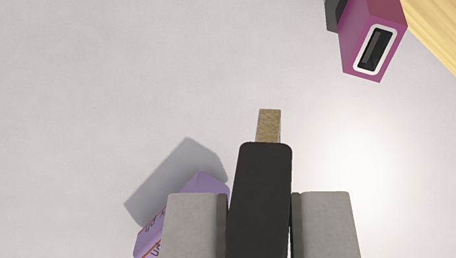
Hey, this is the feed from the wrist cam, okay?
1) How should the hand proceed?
Tilt the gripped part's tail end 2 degrees to the right, pivoting on its tip. Roll it 17 degrees clockwise, as seen from its tail end. Move the gripped part 25.5 mm to the right and 4.9 mm away from the viewer. Then guide it straight in.
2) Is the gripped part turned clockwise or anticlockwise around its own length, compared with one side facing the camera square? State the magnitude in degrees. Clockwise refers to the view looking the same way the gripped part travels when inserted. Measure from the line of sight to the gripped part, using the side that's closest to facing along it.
anticlockwise, 5 degrees
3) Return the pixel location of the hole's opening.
(374, 50)
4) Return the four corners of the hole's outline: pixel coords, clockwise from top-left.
(375, 26), (393, 32), (374, 72), (356, 67)
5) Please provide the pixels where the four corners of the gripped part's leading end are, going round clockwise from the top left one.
(259, 107), (281, 108), (280, 154), (259, 153)
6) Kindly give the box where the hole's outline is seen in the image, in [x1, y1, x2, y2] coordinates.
[356, 26, 393, 72]
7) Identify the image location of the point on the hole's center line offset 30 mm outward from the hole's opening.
(389, 120)
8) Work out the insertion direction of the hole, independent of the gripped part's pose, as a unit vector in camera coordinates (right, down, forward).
[0.03, -0.58, 0.82]
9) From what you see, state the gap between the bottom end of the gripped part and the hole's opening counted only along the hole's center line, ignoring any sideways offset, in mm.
37.0 mm
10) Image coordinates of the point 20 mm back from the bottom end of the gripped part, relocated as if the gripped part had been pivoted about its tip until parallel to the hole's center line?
(267, 199)
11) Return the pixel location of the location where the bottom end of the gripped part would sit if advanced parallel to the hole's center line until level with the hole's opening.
(274, 42)
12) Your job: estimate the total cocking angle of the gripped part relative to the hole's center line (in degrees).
3 degrees
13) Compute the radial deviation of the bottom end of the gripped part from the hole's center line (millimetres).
25.9 mm
